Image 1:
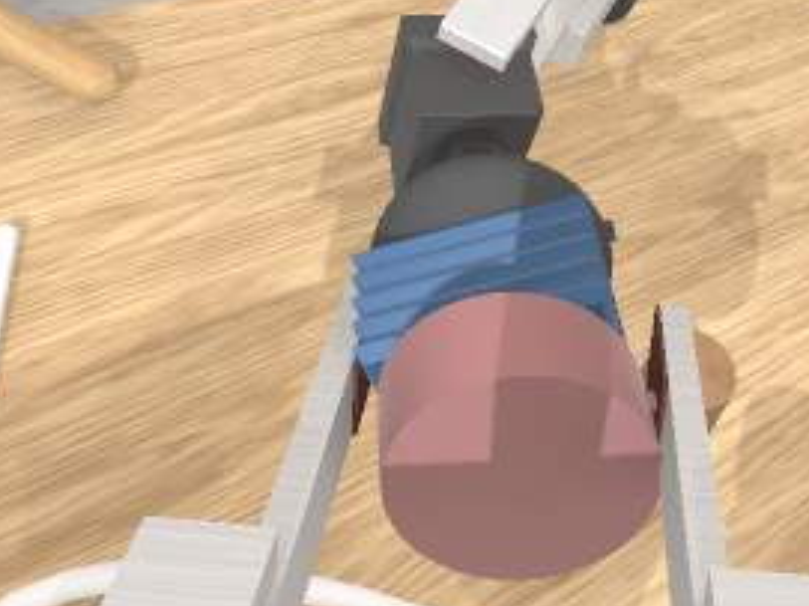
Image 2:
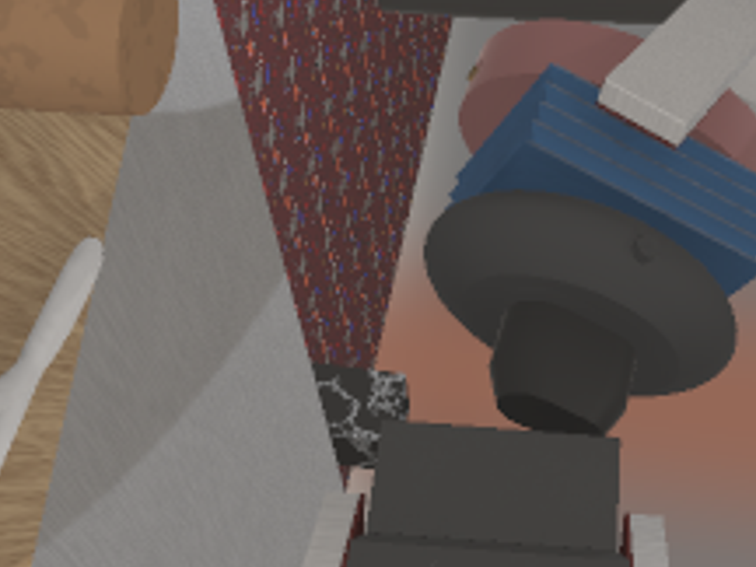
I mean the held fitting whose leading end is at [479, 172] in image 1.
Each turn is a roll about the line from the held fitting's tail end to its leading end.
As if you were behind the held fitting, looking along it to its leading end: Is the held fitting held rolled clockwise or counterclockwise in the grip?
counterclockwise

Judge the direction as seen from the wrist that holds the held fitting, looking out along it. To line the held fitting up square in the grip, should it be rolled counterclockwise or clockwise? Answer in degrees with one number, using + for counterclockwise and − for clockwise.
-15

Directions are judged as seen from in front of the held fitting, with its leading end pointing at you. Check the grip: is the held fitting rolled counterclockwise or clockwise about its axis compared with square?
clockwise

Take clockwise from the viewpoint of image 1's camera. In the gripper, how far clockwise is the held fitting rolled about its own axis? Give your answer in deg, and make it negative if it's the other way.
-15
